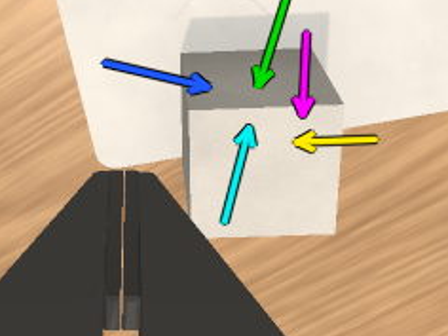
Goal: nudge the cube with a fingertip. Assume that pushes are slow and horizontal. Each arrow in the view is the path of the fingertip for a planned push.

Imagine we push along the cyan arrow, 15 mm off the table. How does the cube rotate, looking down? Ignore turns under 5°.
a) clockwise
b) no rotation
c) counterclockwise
b
